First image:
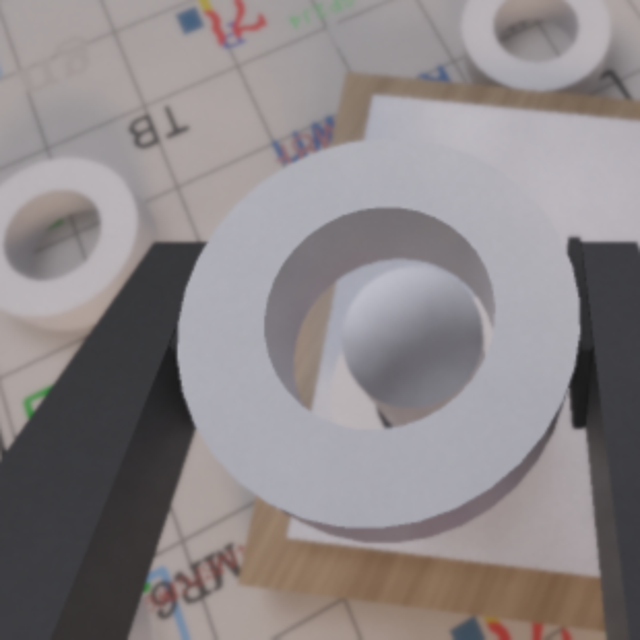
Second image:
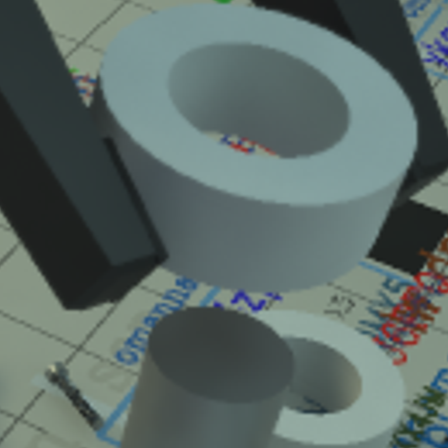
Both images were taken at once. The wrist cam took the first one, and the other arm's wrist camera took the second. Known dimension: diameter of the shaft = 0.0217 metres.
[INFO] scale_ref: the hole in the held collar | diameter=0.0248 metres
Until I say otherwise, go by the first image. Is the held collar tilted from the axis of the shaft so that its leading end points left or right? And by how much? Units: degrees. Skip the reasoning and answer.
0°
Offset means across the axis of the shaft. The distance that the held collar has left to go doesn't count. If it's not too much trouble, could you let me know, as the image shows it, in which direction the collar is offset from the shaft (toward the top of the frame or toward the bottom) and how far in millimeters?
Toward the bottom of the frame, 7.7 mm
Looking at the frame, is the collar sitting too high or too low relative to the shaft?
Too low
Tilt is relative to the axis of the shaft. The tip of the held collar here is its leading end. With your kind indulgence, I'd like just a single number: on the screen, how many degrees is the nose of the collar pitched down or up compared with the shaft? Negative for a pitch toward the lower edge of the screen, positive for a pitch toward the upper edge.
-5°
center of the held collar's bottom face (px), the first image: [394, 353]
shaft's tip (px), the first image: [412, 335]
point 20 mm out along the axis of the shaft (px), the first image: [399, 301]
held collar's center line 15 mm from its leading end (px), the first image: [381, 313]
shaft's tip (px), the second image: [221, 353]
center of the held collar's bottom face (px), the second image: [225, 188]
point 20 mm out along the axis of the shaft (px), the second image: [254, 245]
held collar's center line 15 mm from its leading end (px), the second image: [256, 103]
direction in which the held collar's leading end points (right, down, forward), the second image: [-0.10, 0.66, 0.74]
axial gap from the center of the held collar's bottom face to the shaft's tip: 24.7 mm
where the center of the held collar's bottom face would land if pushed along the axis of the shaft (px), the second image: [187, 322]
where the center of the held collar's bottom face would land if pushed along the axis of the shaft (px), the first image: [412, 386]
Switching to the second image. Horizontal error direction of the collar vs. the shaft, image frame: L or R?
L
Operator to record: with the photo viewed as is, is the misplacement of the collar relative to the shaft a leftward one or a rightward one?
Leftward
